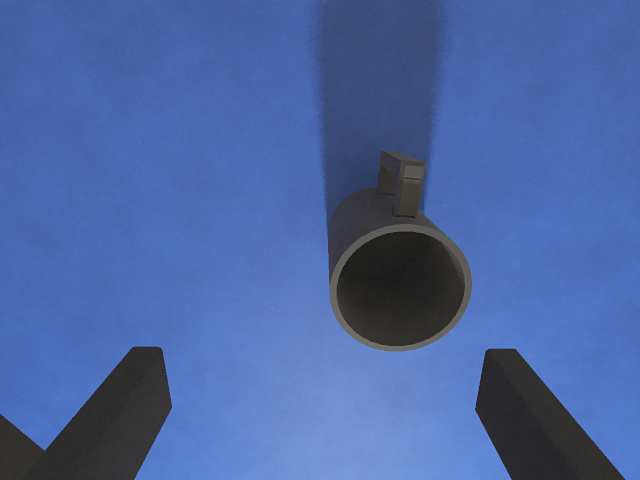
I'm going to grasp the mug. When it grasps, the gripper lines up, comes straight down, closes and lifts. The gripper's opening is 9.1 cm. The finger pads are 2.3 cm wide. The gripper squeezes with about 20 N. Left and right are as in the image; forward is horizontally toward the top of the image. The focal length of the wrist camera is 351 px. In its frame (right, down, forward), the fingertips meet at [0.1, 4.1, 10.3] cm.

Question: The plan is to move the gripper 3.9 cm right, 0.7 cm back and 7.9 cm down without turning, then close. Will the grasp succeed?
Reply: Yes

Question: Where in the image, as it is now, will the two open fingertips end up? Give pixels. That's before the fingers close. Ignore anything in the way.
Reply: [310, 282] and [488, 282]

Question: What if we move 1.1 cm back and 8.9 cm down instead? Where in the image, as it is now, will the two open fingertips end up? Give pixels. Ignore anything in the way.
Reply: [239, 281] and [407, 281]

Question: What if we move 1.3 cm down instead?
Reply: [184, 351] and [463, 353]

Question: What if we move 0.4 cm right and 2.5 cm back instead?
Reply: [190, 443] and [479, 446]

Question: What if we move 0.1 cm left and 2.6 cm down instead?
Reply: [195, 329] and [446, 330]
